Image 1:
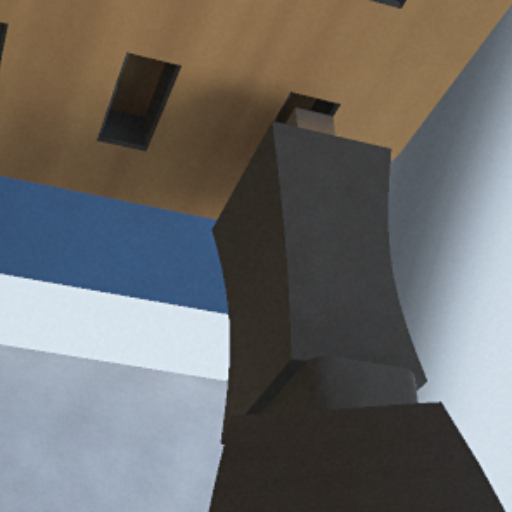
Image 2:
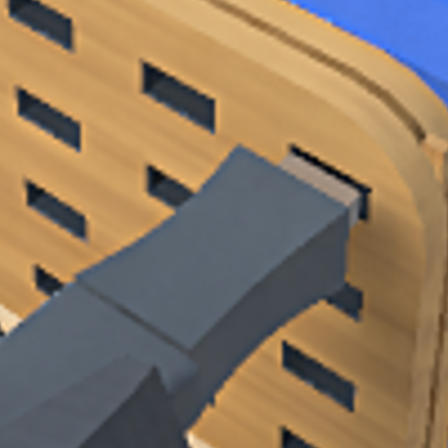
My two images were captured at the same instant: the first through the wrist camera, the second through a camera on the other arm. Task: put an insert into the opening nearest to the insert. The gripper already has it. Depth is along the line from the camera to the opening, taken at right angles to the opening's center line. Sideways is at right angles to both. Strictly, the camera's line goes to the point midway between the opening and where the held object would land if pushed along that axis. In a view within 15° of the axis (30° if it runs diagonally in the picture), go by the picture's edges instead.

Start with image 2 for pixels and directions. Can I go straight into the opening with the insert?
Yes. It's lined up and straight, so push it straight in.

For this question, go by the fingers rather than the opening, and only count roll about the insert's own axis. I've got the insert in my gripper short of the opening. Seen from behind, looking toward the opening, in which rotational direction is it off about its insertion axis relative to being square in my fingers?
Clockwise

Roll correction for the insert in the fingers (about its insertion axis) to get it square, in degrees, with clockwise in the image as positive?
-25°
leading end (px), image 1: (292, 146)
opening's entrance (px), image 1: (290, 140)
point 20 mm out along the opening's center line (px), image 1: (304, 287)
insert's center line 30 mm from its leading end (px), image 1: (313, 379)
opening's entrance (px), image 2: (328, 182)
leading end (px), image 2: (325, 185)
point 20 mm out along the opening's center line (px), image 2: (219, 276)
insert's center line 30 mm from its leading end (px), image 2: (156, 331)
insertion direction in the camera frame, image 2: [0.63, -0.51, 0.58]
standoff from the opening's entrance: 0.7 mm
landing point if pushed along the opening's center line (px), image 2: (329, 182)
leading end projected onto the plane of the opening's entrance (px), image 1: (291, 141)
